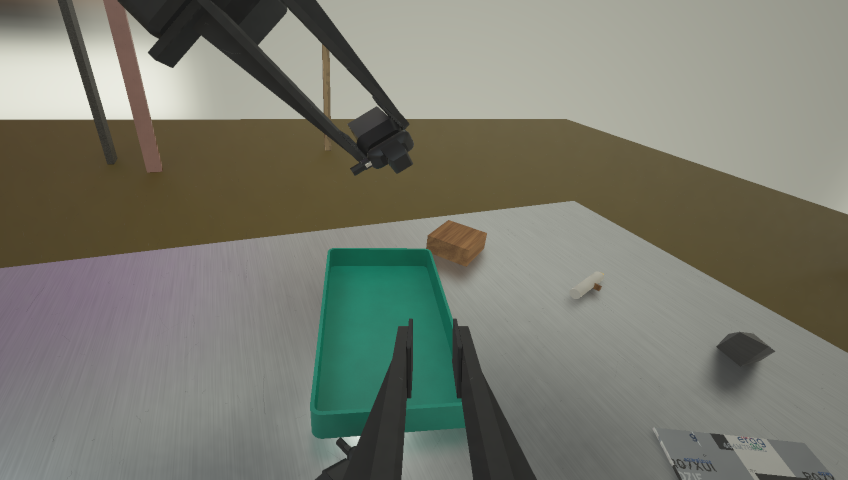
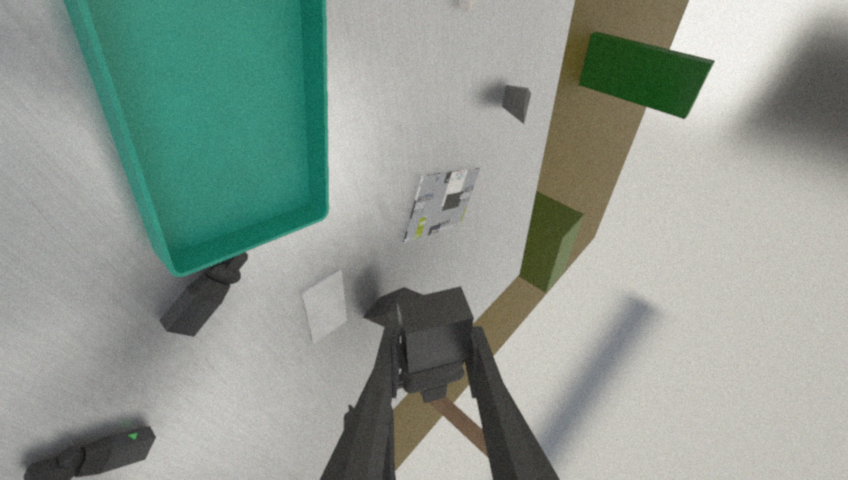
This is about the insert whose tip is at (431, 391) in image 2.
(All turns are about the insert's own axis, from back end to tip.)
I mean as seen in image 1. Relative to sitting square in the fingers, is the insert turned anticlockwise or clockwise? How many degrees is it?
15.4° clockwise
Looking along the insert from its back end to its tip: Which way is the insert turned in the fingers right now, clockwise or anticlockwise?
Anticlockwise
